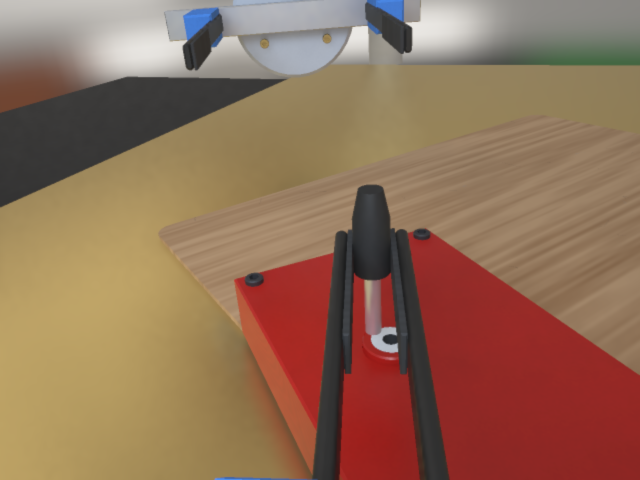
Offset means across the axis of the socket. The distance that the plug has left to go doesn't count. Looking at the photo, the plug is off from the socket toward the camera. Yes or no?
Yes

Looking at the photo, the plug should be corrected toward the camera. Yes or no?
No

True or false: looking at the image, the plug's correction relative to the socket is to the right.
True
